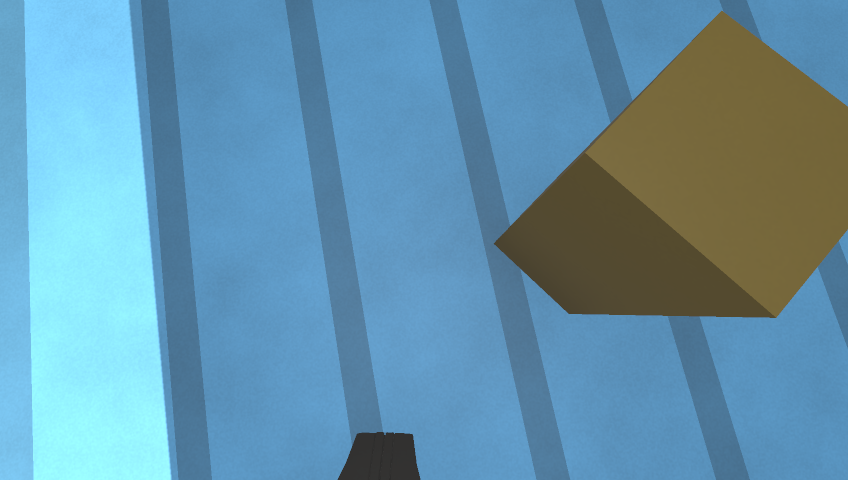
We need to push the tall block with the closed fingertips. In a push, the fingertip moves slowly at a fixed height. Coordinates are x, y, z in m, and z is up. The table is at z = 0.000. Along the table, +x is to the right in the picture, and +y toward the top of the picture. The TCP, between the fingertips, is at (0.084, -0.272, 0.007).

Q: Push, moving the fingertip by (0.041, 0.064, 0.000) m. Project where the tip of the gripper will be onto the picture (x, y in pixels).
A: (531, 204)

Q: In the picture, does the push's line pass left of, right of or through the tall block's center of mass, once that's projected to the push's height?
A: Left of it

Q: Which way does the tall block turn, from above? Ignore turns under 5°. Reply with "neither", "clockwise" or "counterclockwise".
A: clockwise

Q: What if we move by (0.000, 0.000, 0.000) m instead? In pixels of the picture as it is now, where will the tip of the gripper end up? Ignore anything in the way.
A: (384, 441)
